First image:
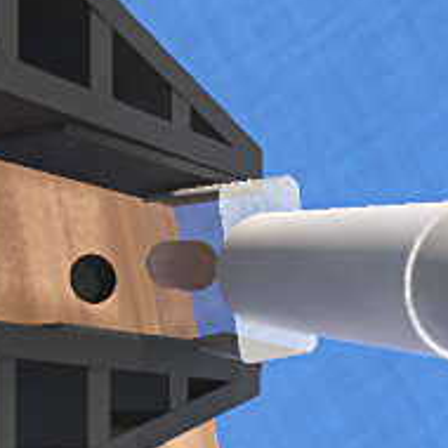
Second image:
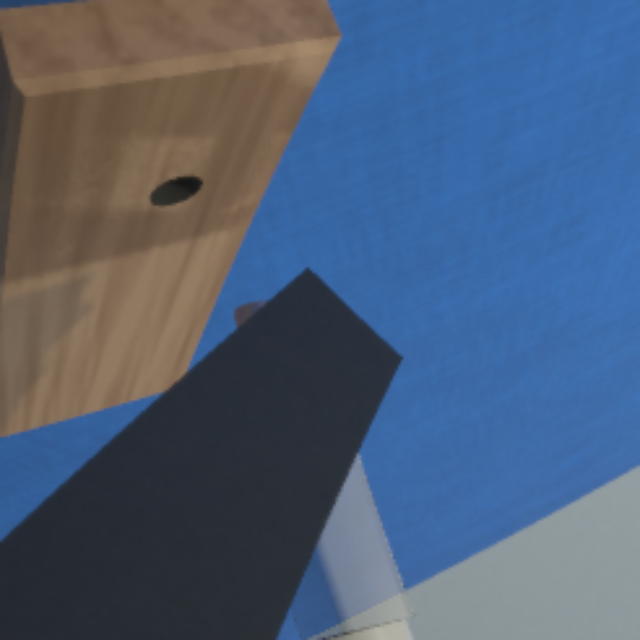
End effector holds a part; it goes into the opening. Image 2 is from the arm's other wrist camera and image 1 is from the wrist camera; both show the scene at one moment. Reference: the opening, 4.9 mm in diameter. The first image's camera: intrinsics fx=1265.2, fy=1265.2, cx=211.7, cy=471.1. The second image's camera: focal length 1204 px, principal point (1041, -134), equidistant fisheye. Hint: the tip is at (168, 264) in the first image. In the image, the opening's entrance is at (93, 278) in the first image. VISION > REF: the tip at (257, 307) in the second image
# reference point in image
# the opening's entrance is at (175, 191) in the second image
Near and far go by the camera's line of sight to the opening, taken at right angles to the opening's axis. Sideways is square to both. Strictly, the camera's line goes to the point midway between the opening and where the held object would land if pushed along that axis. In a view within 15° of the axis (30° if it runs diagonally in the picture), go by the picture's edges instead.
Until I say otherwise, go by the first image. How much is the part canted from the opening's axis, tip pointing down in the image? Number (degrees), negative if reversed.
-6

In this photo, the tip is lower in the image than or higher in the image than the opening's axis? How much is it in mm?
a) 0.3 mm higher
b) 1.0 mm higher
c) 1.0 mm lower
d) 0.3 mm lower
c

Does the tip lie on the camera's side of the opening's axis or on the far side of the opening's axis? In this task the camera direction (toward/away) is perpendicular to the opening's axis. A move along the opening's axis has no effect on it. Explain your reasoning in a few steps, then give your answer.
The first image: tip at (168, 264), opening at (93, 278)
The second image: tip at (257, 307), opening at (175, 191)
Let g be the gap along the axis, d the offset away from the first image's camera, and s the offset downward in the first image
s ≈ 1.0 mm
In the first image it looks 6.8 mm out along the axis: 0.37 g + 0.93 d - 0.01 s = 6.8
In the second image it looks 10.6 mm out along the axis: 0.92 g + 0.07 d + 0.39 s = 10.6
Solving: g = 10.9 mm, d = 3.0 mm
So: far side

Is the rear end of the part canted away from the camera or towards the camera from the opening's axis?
towards
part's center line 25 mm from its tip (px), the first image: (264, 270)
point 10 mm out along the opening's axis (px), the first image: (131, 264)
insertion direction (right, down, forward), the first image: [-0.43, -0.01, 0.90]
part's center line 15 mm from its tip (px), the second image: (309, 493)
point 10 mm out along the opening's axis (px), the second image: (220, 303)
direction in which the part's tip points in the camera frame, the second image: [-0.41, -0.83, 0.37]
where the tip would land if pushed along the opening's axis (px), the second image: (208, 187)
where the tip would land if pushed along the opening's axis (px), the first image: (123, 279)

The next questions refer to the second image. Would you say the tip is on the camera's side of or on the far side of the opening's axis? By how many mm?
1.6 mm to the far side

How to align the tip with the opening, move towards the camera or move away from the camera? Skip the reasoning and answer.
towards
